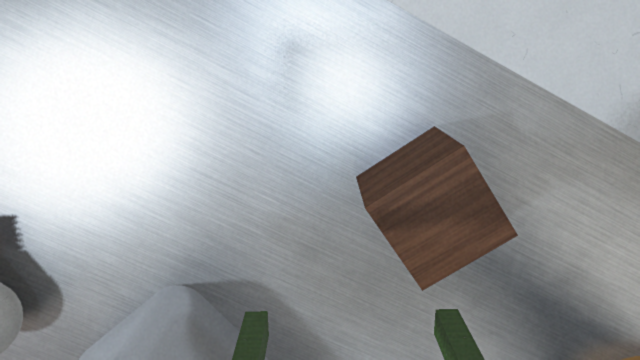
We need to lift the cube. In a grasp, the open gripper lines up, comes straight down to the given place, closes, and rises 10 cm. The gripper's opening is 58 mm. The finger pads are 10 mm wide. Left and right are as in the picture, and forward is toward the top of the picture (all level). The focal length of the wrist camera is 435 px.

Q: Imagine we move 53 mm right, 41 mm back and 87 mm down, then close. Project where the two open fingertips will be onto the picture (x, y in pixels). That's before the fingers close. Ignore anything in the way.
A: (381, 291) and (483, 290)

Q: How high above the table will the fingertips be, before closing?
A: 41 mm

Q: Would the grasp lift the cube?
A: No.
